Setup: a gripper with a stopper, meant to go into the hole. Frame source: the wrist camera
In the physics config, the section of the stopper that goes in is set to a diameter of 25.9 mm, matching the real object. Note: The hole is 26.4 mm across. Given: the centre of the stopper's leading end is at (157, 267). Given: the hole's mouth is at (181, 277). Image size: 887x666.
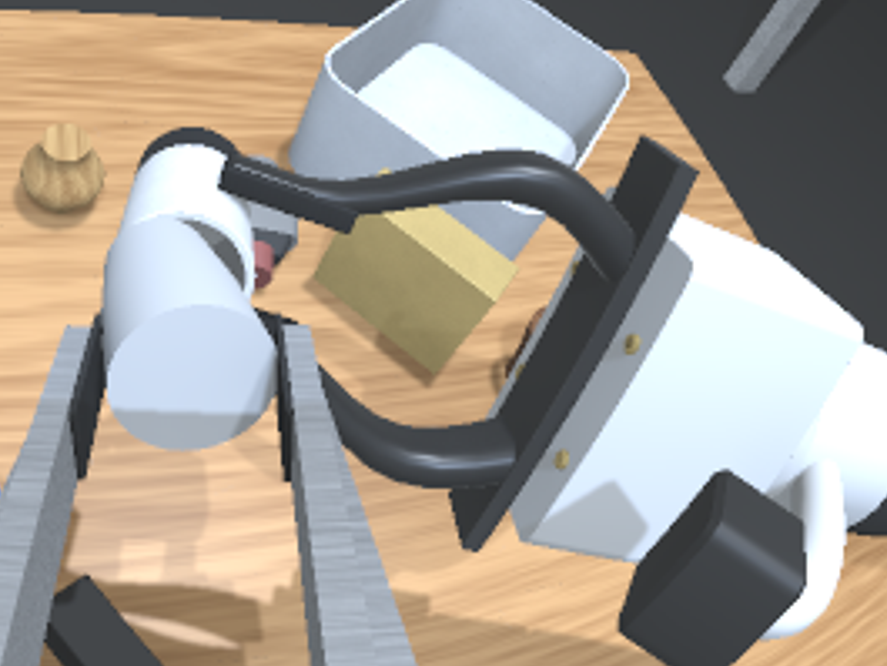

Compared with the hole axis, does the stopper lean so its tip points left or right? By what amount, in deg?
left, 12°

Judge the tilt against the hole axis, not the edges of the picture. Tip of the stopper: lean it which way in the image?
Right

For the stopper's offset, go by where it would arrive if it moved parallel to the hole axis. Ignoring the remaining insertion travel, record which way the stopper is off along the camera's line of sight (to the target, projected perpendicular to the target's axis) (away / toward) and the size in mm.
Toward, 3.9 mm

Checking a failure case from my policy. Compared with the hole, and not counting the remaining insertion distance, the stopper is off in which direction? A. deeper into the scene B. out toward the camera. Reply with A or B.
B
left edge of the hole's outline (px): (118, 268)
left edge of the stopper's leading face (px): (104, 264)
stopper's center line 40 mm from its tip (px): (193, 377)
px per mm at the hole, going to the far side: 4.3
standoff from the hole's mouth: 4.6 mm
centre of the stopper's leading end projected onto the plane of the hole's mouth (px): (159, 257)
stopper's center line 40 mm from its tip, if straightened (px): (139, 379)
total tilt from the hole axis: 12°
